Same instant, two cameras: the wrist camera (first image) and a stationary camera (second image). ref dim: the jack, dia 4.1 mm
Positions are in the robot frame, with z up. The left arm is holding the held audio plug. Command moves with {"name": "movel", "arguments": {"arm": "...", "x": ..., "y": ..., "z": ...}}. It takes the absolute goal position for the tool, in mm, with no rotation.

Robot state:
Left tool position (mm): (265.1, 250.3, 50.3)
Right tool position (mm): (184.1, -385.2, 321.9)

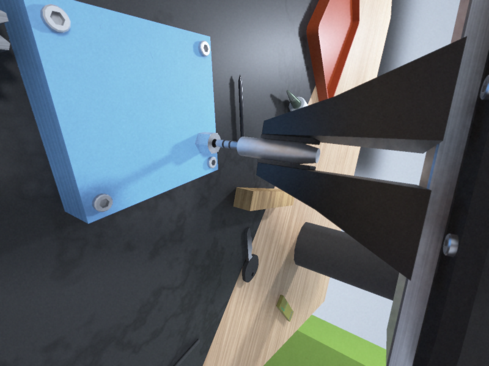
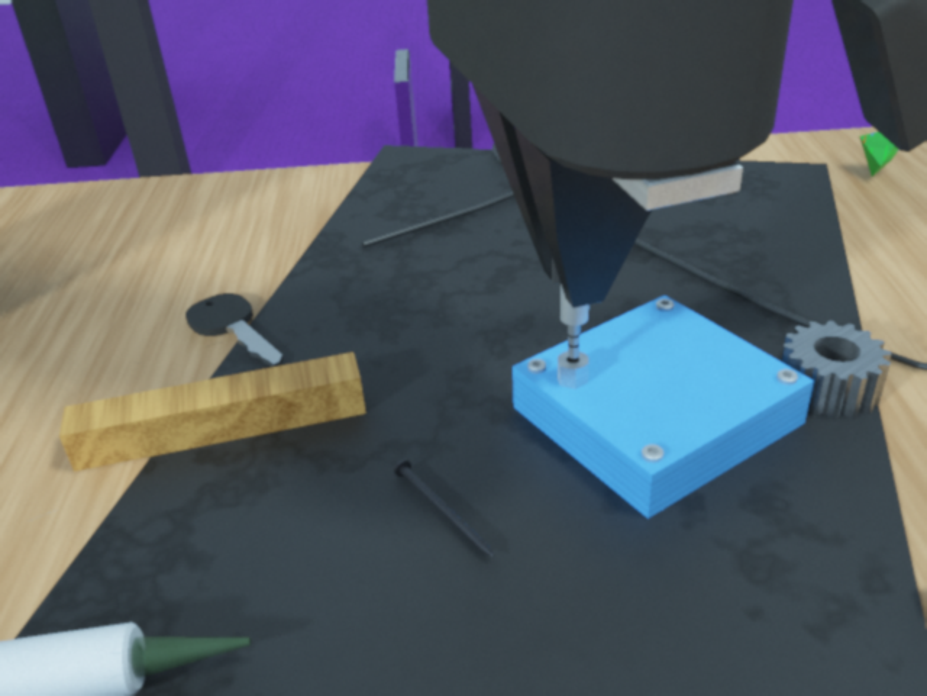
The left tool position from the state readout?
(265.1, 250.3, 50.3)

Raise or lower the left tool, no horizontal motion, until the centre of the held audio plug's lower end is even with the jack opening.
{"name": "movel", "arguments": {"arm": "left", "x": 265.1, "y": 250.3, "z": 48.8}}
